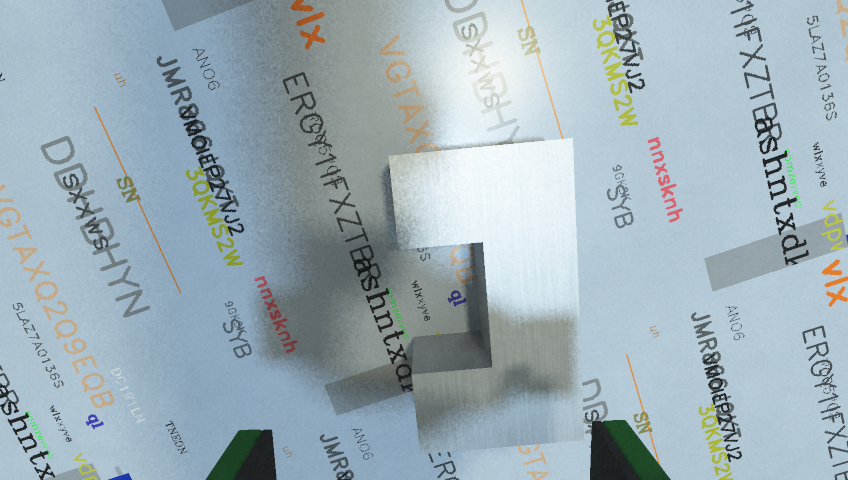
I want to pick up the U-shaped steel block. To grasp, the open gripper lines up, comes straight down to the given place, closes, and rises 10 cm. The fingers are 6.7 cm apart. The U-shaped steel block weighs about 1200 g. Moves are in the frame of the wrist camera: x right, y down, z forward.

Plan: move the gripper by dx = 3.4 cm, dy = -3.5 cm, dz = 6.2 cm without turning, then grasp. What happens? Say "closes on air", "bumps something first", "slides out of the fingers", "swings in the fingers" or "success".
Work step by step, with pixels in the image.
Open fingertips: [432, 284] and [625, 279]
Their height above the table: 2.3 cm
Way in: clear.
The fingers overlap it by 1.1 cm from their tips.
Width at the pads: 3.0 cm
Once gripped, the pads press on it head-on.
Weight: about 1200 g
Center of mass: [495, 290], 1.0 cm horizontally from the middle of where it's gripped
The pads can hold that.
Answer: success
